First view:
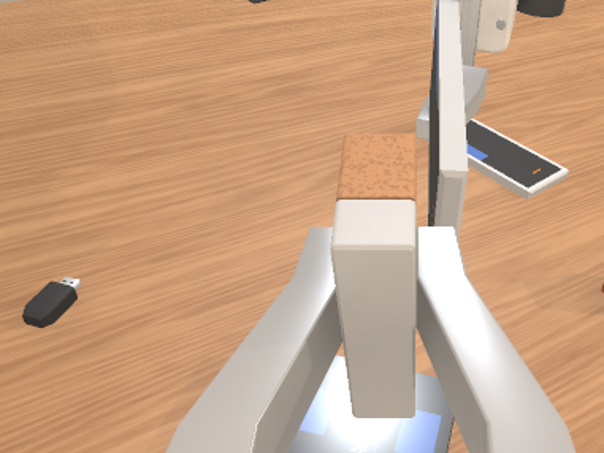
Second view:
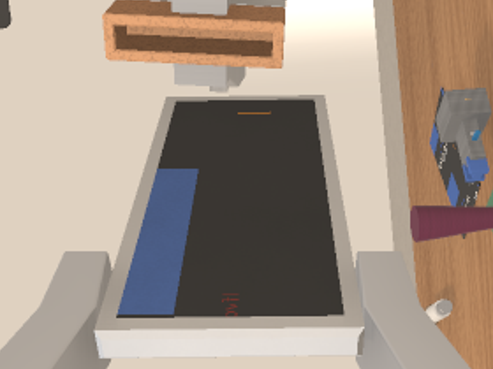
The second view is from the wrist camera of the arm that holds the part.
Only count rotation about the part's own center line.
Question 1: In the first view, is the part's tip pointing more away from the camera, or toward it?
Toward

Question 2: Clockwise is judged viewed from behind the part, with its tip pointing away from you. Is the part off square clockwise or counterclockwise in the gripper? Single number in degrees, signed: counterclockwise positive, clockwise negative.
+0.7

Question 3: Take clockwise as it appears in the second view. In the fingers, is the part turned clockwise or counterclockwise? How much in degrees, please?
Counterclockwise, 0.7°
